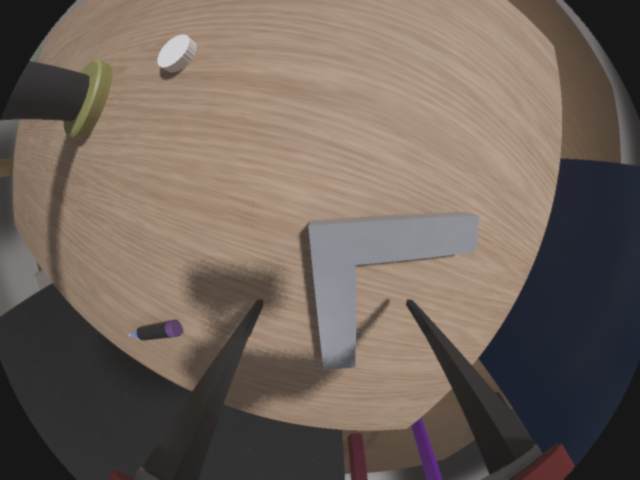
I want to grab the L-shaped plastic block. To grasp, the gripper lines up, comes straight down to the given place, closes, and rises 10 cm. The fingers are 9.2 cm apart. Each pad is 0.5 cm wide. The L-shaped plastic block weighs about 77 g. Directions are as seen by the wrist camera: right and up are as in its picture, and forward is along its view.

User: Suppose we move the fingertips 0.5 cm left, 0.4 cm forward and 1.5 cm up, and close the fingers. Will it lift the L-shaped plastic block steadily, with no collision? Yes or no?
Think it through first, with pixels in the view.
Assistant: Open fingertips: (256, 277) and (397, 279)
Their height above the table: 1.1 cm
Way in: clear.
The fingers overlap it by 0.6 cm from their tips.
Width at the pads: 2.4 cm
Once gripped, the pads press on it about 5° from head-on.
Weight: about 77 g
Center of mass: (371, 277), 2.4 cm horizontally from the middle of where it's gripped
The pads can hold that.
Answer: Yes

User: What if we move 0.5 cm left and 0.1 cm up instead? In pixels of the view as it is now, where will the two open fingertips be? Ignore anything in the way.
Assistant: (255, 300) and (398, 300)

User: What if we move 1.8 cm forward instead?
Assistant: (269, 295) and (396, 295)
